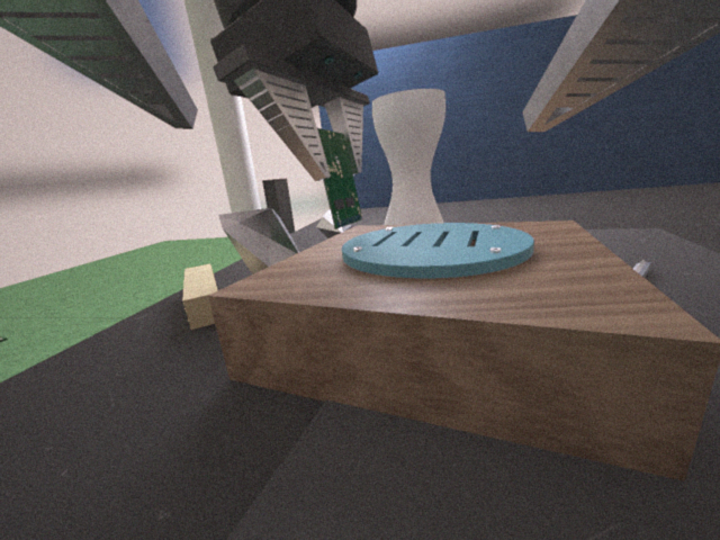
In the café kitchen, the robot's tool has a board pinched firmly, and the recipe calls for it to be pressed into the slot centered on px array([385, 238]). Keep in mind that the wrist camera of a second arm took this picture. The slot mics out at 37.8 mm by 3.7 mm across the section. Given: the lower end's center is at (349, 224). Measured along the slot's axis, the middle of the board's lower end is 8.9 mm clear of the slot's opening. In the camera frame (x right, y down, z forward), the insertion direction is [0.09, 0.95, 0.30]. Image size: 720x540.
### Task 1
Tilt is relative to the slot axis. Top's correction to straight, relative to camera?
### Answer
5° toward the camera.
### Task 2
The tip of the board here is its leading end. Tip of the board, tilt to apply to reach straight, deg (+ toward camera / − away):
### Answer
-5°
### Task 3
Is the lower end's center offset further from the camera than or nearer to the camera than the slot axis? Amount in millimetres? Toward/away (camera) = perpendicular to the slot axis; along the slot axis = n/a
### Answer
Can't tell exactly from this view: probably between 2 mm nearer and 11 mm further. A closer look or another angle would help.
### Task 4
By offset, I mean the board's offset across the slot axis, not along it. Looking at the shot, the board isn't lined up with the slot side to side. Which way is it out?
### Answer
Left
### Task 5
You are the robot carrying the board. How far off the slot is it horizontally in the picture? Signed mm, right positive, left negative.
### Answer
-20 mm
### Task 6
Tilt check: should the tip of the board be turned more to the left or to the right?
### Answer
left
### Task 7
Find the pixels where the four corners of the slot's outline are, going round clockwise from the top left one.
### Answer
(370, 246), (391, 231), (397, 231), (377, 246)
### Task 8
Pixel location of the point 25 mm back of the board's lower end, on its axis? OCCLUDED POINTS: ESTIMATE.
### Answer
(340, 181)
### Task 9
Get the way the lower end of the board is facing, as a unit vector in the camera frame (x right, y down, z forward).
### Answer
[0.22, 0.95, 0.21]
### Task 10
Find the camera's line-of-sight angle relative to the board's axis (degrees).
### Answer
86
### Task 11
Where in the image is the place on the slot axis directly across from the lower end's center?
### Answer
(384, 223)
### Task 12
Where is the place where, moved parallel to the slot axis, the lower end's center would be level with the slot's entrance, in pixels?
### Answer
(351, 238)
